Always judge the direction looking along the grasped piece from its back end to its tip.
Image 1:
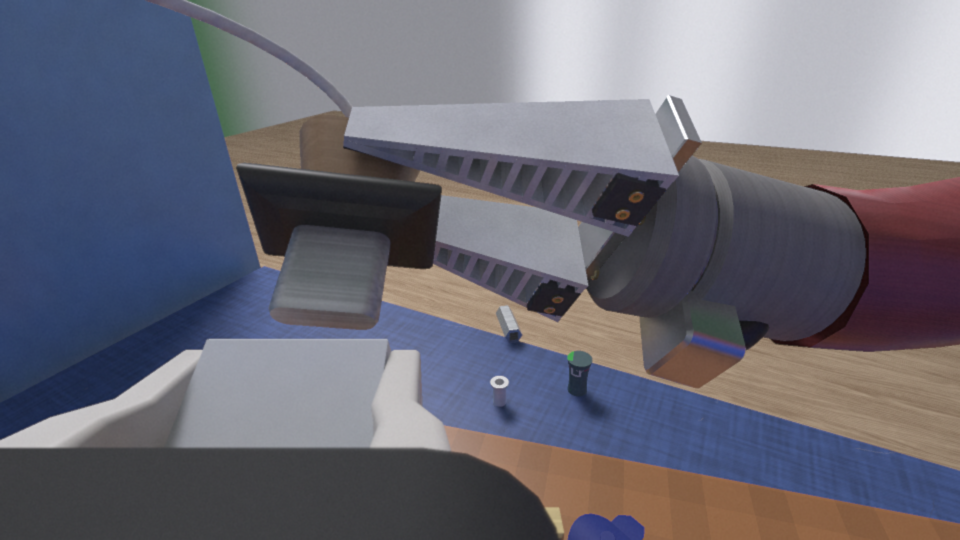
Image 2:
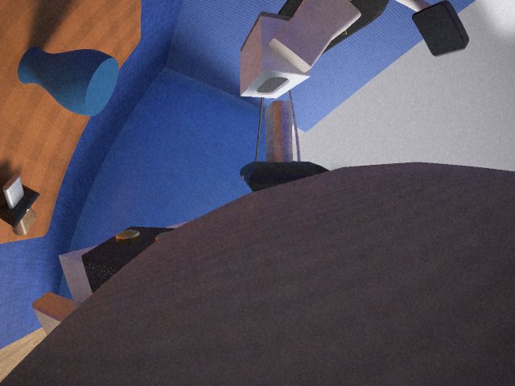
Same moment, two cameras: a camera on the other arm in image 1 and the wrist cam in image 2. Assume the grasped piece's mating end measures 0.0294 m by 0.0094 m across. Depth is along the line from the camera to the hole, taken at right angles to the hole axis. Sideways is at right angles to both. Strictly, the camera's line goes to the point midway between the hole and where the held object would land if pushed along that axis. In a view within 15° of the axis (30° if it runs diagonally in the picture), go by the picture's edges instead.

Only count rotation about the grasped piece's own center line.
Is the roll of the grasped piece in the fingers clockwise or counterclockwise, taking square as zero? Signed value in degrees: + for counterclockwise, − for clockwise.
-8

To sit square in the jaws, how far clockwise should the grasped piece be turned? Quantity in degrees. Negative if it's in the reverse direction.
-8
